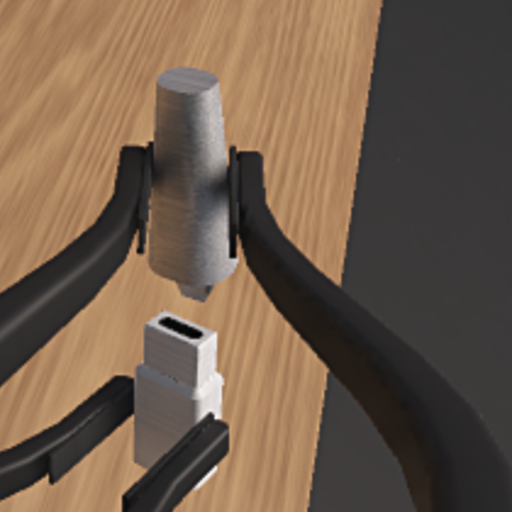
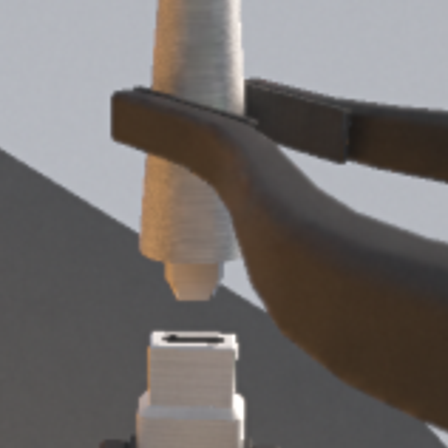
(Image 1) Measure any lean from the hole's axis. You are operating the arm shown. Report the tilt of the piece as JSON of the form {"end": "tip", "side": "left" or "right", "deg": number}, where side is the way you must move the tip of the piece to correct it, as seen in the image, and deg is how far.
{"end": "tip", "side": "left", "deg": 4}

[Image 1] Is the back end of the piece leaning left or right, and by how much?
Left, 4°

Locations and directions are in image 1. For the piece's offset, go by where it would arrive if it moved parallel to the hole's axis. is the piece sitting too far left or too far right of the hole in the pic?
too far right

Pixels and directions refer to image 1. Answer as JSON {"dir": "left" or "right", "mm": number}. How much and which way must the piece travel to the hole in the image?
{"dir": "left", "mm": 2.0}

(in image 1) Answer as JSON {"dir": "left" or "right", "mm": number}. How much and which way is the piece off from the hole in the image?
{"dir": "right", "mm": 2.0}

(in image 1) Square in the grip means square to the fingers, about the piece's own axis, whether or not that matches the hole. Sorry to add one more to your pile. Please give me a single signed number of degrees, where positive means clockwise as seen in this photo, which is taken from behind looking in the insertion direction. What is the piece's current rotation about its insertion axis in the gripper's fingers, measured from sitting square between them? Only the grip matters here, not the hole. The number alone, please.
29

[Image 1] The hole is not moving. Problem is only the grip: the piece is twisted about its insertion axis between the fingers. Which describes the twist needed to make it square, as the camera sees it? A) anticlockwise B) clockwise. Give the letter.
A

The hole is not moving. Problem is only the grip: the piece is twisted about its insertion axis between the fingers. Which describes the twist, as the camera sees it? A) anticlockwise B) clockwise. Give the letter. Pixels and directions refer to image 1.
B

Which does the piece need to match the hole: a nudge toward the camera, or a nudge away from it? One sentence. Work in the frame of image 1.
It needs a nudge toward the camera.

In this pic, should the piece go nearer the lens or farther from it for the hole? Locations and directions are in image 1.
Nearer

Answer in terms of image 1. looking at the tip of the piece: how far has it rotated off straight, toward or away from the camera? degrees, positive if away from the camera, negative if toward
+4°

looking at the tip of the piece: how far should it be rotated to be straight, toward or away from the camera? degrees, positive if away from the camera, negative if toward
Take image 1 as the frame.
-4°

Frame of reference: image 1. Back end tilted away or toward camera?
toward
